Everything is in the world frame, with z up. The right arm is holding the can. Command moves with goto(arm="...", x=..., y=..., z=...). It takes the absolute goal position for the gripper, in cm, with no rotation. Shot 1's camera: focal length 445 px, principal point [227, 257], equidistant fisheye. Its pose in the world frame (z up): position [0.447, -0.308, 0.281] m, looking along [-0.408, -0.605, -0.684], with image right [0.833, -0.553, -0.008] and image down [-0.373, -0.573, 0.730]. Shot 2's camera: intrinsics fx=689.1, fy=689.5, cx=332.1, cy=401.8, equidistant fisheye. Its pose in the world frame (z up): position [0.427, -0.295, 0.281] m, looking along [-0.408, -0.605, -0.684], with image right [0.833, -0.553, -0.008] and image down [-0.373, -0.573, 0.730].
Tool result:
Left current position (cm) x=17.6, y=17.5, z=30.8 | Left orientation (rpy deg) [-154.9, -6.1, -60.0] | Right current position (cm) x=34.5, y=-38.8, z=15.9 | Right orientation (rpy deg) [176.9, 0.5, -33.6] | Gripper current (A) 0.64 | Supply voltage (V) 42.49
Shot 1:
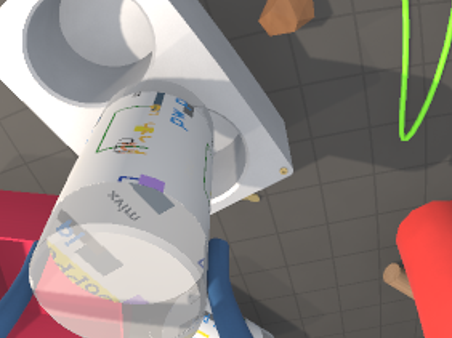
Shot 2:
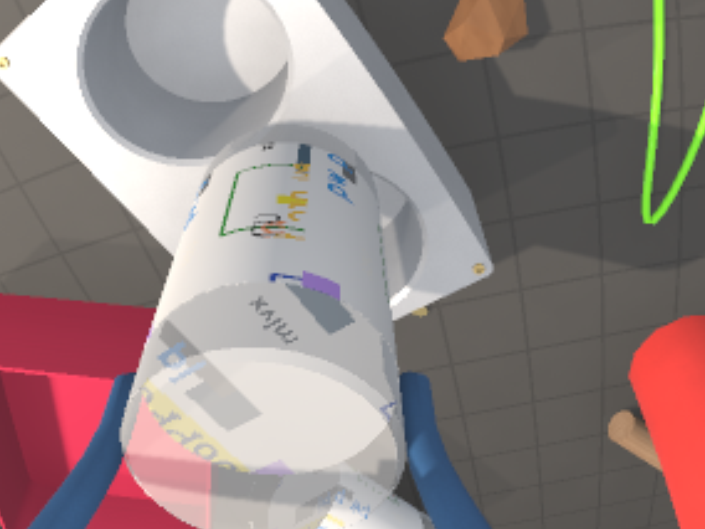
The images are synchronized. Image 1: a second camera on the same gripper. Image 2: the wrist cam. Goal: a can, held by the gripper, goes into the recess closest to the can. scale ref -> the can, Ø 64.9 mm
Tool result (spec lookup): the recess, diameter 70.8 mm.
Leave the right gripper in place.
goto(arm="right", x=34.5, y=-38.8, z=15.9)
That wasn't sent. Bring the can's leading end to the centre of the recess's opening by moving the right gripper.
goto(arm="right", x=34.5, y=-41.5, z=15.5)
